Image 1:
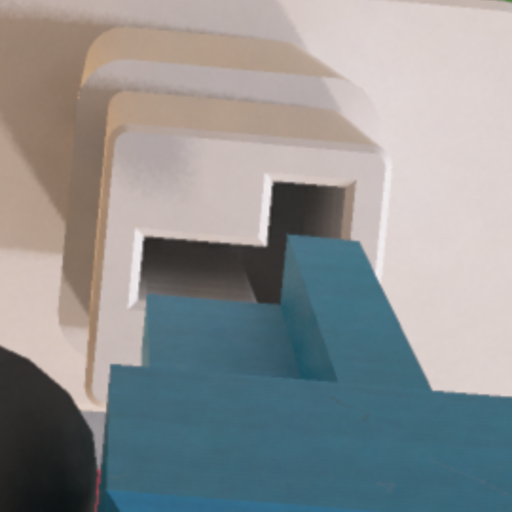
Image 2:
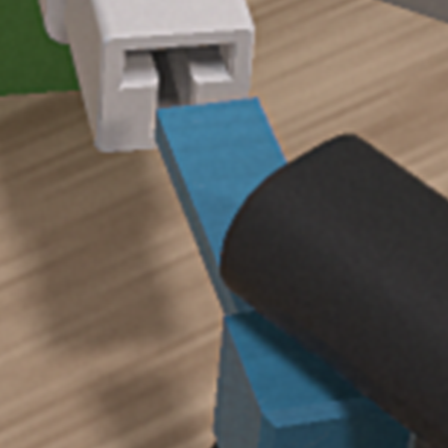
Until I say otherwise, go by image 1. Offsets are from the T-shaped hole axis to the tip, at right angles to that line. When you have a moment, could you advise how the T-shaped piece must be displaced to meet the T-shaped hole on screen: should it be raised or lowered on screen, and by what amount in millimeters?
Raised, 1.2 mm

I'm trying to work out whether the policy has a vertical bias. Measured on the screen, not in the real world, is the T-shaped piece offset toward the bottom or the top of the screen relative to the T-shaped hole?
Bottom

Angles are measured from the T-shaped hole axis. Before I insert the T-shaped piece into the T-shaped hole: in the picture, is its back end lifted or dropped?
Dropped

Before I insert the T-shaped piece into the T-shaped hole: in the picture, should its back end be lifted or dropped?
Lifted
